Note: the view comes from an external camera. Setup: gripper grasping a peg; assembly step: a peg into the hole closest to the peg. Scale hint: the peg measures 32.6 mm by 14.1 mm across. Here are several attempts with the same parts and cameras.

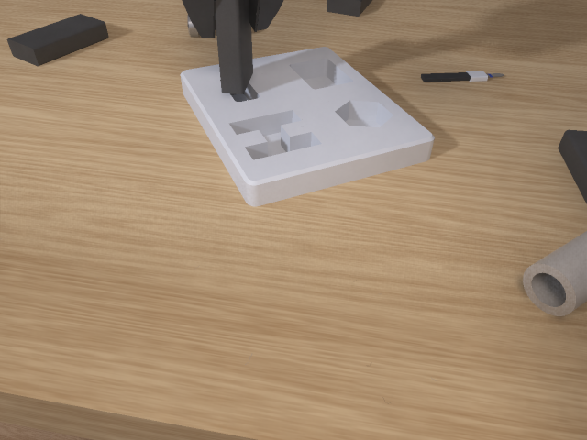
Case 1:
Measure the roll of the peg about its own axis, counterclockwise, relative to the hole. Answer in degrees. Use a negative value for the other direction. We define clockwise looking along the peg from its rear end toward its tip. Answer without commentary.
-32

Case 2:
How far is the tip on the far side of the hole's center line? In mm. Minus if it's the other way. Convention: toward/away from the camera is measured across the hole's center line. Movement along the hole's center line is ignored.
2.1

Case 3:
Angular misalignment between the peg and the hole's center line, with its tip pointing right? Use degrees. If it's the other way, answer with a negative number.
0

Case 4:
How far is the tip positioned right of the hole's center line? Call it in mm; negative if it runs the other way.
-0.7

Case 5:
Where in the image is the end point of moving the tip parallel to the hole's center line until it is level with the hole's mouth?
[238, 86]

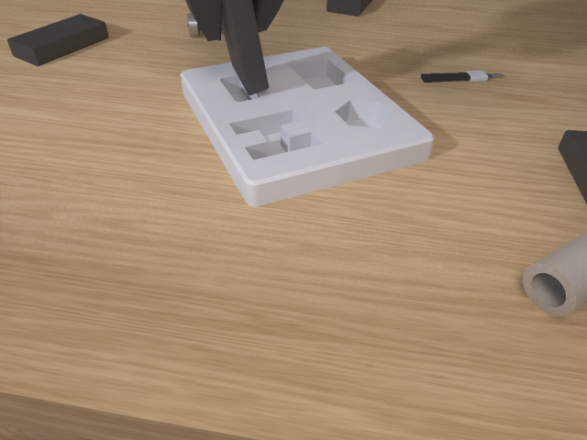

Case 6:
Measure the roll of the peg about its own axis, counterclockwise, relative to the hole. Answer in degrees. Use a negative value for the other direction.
-1

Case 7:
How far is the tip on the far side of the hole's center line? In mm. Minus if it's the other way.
1.1

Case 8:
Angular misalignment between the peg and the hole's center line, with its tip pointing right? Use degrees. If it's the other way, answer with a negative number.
8

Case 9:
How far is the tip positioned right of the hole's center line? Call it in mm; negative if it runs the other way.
7.2

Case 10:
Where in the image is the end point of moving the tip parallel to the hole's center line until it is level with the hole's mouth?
[250, 86]

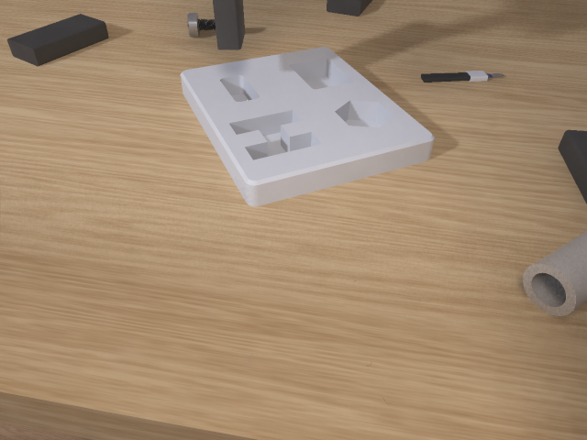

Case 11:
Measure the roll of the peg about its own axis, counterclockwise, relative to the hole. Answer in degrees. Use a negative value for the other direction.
-24

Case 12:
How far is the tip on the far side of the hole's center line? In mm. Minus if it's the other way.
11.4

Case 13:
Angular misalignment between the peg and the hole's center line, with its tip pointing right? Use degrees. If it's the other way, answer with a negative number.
1

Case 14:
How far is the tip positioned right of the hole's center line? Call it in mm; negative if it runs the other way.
-2.7

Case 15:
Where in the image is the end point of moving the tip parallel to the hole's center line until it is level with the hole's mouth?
[234, 80]

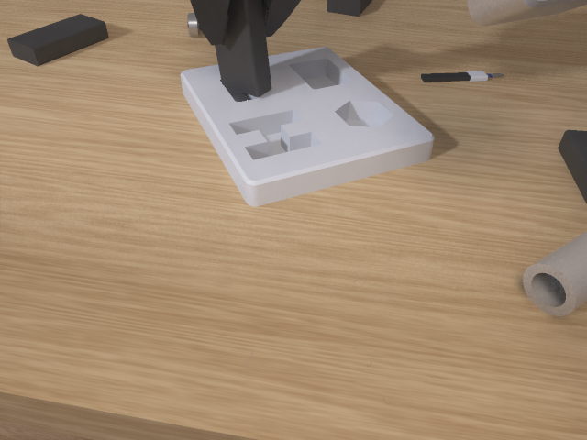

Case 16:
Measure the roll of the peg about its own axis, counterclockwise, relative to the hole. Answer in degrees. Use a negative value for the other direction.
28

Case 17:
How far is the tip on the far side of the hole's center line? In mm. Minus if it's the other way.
-1.0

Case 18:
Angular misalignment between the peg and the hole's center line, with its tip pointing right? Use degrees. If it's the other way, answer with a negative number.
5

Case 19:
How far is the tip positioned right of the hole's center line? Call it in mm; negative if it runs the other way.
4.6

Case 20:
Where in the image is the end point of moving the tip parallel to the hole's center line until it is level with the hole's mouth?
[246, 88]
